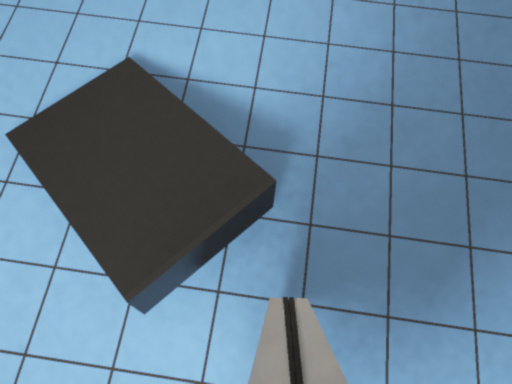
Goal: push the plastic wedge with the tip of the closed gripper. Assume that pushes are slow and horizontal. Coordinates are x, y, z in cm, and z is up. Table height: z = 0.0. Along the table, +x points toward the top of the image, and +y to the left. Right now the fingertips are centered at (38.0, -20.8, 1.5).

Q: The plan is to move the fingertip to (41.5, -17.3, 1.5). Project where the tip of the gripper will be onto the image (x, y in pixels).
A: (172, 203)

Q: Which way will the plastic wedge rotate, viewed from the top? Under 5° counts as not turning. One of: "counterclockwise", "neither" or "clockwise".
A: neither

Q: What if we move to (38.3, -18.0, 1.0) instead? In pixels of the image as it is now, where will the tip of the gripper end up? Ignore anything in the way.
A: (191, 311)

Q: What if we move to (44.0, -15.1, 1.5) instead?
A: (115, 135)

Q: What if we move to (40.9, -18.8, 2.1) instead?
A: (219, 215)

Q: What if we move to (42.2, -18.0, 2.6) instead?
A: (192, 168)
